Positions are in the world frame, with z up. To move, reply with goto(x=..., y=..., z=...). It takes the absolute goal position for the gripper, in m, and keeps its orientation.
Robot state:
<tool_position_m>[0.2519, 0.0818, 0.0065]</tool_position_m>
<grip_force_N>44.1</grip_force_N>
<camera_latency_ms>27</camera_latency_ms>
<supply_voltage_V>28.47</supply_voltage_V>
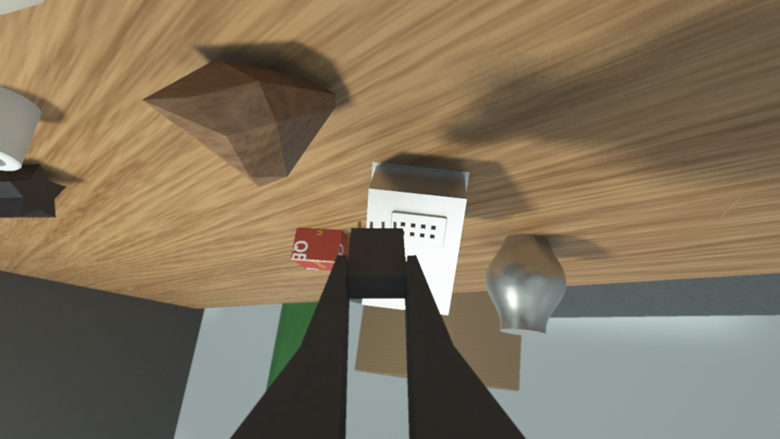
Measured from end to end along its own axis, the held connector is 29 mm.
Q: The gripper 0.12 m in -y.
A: goto(x=0.2519, y=-0.0382, z=0.0065)
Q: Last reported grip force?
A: 44.1 N
